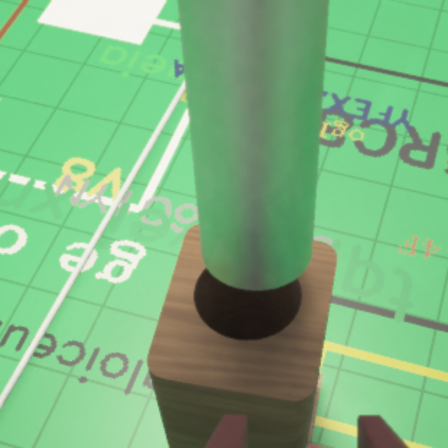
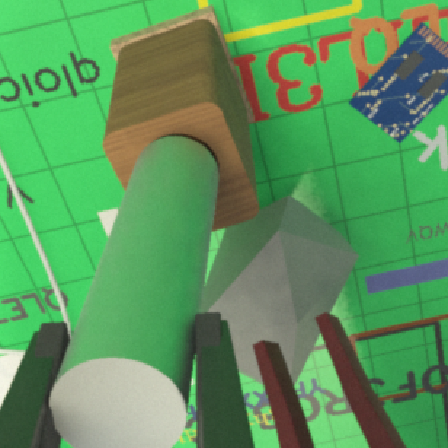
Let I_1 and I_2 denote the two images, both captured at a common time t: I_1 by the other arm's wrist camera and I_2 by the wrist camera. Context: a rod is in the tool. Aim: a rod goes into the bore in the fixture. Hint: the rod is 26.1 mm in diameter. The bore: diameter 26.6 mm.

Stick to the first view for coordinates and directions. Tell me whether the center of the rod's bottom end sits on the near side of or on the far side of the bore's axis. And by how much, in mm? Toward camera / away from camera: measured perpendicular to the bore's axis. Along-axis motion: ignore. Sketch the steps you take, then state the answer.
The first view: leading end at (257, 249), bore at (247, 294)
The second view: leading end at (176, 175), bore at (179, 170)
Let g be the gap along the axis, d the offset away from the first view's camera, and s the offset to the right in the first view
s ≈ 2.2 mm
In the first view it looks 10.4 mm out along the axis: 0.56 g + 0.83 d - 0.01 s = 10.4
In the second view it looks 1.8 mm out along the axis: 0.5 g - 0.72 d - 0.49 s = 1.8
Solving: g = 12.1 mm, d = 4.4 mm
So: far side, 4.4 mm

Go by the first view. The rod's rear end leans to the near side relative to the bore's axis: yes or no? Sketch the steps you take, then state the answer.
Leading end at (257, 249)
50 mm back along its center line: (254, 50)
If it were straight, that would be at (257, 75)
The difference has a component of 26.6 px to the far side
At about 3.76 px/mm, that's 26.6 / 3.76 = 7.1 mm
Its rear end leans asin(7.1 / 50) = 8° that way, so its leading end points to the near side
So: no

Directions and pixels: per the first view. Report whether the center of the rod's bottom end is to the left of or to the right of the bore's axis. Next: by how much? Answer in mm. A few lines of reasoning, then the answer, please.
Leading end at (257, 249), bore at (247, 294)
Gap along the axis ≈ 12.1 mm
Pushed straight in, it lands at (256, 279)
Its miss has a component of 9.1 px right
Scale that way ≈ 4.05 px/mm
Offset = 9.1 / 4.05 = 2.2 mm
So: right, 2.2 mm

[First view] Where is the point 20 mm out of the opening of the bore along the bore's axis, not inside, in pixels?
(247, 243)

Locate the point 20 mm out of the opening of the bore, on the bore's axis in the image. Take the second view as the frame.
(178, 203)

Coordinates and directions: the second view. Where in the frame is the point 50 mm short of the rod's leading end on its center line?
(157, 254)

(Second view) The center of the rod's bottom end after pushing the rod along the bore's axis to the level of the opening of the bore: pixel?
(177, 156)

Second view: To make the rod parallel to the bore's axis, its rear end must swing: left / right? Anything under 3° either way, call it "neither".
right

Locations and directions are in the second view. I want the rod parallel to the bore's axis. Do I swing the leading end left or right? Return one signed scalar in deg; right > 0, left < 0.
-5
